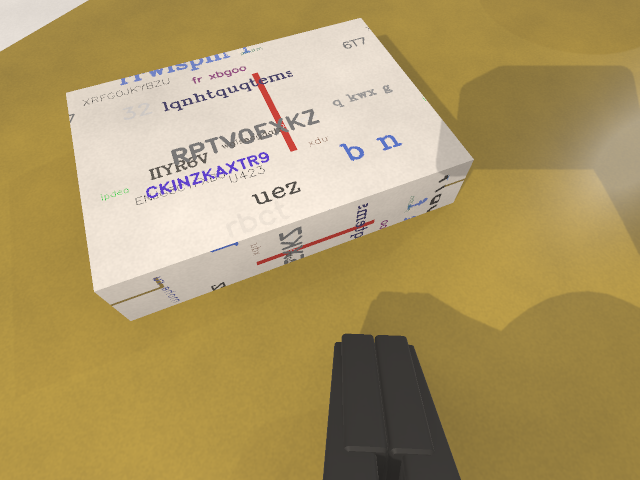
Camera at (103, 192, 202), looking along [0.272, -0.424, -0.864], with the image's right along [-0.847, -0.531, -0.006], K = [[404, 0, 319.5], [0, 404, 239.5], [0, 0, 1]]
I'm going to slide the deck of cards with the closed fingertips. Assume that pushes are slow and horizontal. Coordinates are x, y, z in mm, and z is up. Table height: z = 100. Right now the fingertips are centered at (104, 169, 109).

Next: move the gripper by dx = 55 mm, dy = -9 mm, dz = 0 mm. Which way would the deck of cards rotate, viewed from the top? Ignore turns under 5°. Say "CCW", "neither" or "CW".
CW

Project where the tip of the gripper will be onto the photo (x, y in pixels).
(207, 229)

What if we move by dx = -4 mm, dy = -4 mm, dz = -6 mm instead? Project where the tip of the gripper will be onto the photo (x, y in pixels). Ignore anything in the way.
(392, 366)

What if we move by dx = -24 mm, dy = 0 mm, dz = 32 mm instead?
(547, 407)

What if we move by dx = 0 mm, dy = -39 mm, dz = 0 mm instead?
(441, 240)
